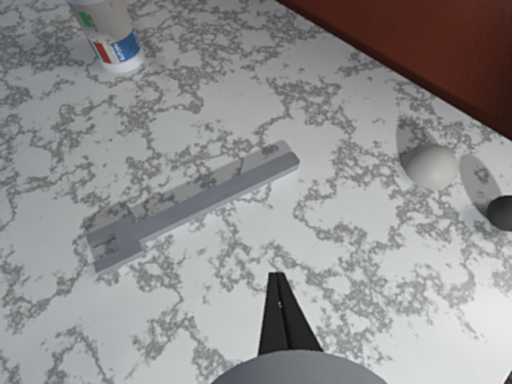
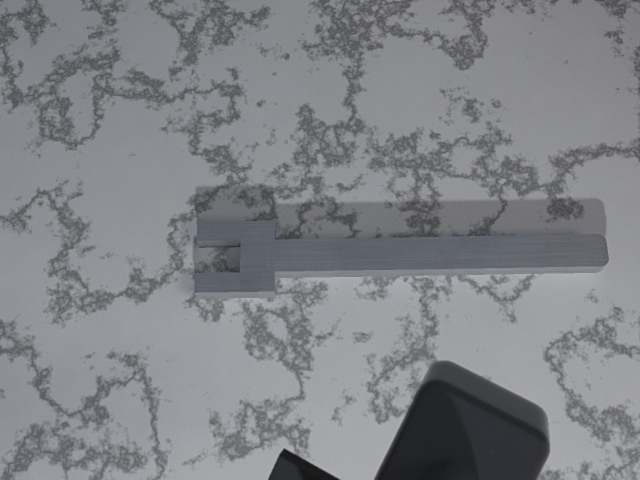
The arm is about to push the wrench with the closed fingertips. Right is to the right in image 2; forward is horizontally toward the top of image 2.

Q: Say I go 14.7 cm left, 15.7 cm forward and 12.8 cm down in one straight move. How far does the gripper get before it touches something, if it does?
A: About 22.1 cm
